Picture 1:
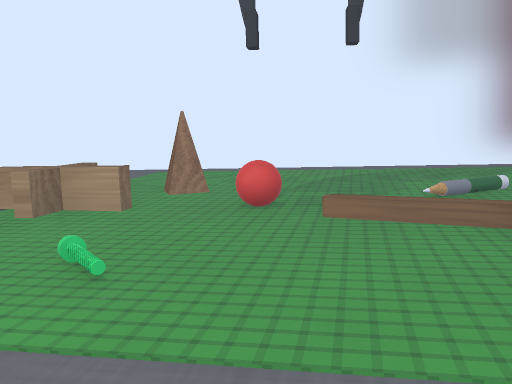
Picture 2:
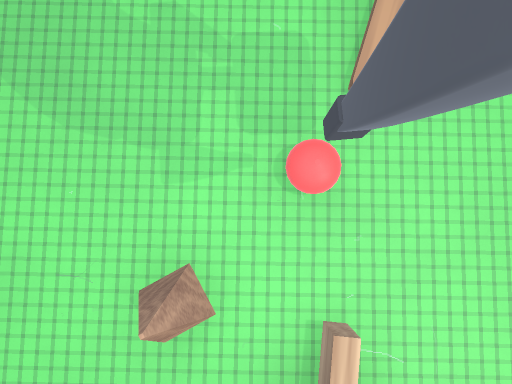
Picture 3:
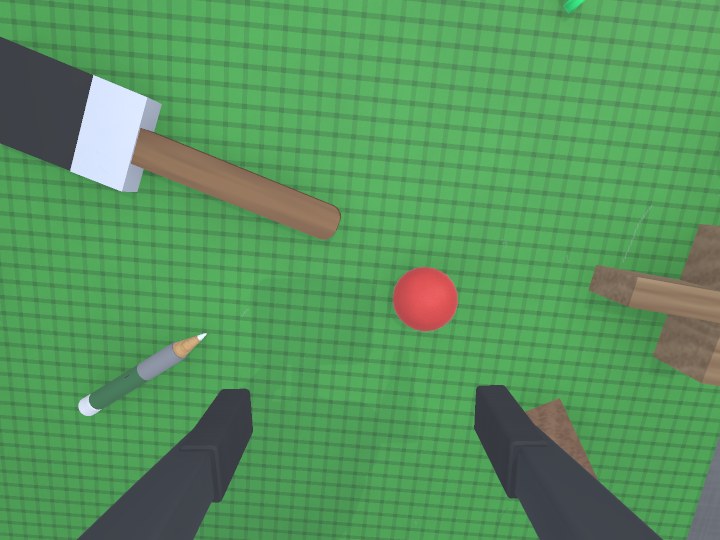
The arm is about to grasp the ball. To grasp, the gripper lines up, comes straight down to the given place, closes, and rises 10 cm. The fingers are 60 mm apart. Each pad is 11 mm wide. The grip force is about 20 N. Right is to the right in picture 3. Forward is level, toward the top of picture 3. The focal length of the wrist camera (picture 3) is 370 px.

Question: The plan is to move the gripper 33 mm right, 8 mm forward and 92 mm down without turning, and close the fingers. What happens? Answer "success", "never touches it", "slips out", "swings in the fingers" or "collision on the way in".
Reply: success

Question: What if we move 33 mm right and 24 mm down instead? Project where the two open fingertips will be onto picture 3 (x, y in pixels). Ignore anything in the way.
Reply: [371, 370] and [552, 368]

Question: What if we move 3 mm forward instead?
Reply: [251, 401] and [475, 398]

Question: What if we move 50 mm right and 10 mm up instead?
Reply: [446, 434] and [694, 431]

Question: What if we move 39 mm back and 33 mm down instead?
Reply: [282, 455] and [441, 453]

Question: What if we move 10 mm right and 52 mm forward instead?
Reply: [282, 217] and [530, 213]

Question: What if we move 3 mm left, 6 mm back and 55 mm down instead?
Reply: [282, 350] and [426, 348]

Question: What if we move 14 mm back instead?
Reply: [255, 457] and [471, 454]
